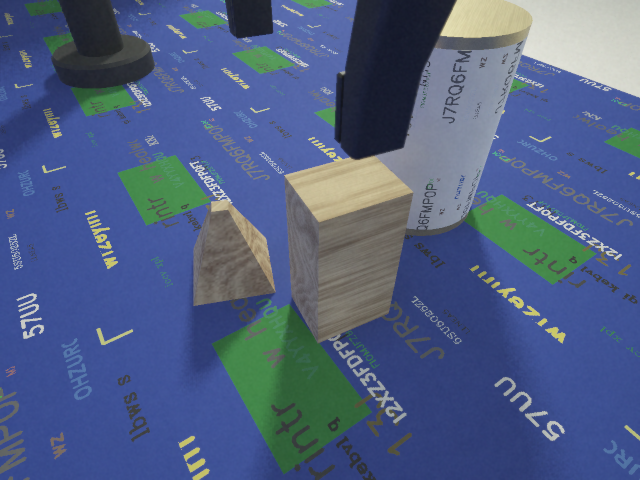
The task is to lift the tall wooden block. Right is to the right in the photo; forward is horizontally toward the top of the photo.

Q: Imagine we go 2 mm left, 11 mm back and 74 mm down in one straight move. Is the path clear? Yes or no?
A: Yes
